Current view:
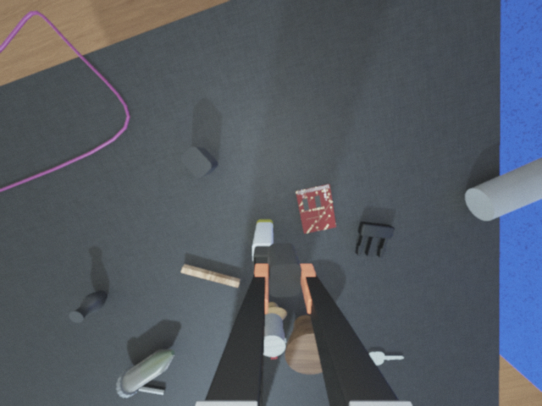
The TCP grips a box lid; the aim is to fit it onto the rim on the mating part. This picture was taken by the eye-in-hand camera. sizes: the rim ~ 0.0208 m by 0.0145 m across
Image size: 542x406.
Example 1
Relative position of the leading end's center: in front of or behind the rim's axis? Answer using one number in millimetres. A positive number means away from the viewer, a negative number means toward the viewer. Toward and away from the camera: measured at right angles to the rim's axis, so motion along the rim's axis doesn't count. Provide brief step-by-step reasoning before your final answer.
Leading end at (280, 257), rim at (262, 266)
Gap along the axis ≈ 2.5 mm
Pushed straight on, it lands at (280, 256)
Its miss has a component of 10.5 px toward the viewer
Scale that way ≈ 1.12 px/mm
Offset = 10.5 / 1.12 = 9.4 mm
Answer: -9.4

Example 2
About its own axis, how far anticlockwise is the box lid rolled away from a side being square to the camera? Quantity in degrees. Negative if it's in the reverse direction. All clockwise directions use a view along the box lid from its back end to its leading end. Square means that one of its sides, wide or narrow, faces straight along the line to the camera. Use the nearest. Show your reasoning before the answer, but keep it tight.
Across its leading end, its midline runs from (267, 258) to (293, 257)
Square to the camera, that would run from (267, 260) to (293, 255)
So it's rolled about 11° clockwise
Answer: -11

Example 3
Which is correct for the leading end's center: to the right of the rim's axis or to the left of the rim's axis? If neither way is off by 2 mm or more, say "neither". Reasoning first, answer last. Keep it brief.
Leading end at (280, 257), rim at (262, 266)
Gap along the axis ≈ 2.5 mm
Pushed straight on, it lands at (280, 256)
Its miss has a component of 18.7 px to the right
Scale that way ≈ 1.26 px/mm
Offset = 18.7 / 1.26 = 14.8 mm
Answer: right

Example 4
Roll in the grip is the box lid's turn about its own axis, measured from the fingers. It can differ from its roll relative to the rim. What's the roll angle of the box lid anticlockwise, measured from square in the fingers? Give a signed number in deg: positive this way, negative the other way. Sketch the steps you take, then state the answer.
Across its leading end, its midline runs from (267, 258) to (293, 257)
Square in the fingers, that would run from (267, 258) to (293, 257)
So it's rolled about 0°
Answer: 0

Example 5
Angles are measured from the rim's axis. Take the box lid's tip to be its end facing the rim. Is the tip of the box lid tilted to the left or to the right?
The tip is tilted to the left.

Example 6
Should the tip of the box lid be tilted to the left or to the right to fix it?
The tip should be tilted to the right.

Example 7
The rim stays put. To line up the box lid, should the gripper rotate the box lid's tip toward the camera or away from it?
Rotate the tip 6° away from the camera.

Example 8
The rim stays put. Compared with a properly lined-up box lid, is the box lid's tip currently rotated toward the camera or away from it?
The tip is rotated 6° toward the camera.

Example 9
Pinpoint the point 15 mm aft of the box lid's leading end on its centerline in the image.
(283, 270)

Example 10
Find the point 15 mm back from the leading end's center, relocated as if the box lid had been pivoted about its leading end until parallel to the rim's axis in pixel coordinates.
(281, 269)
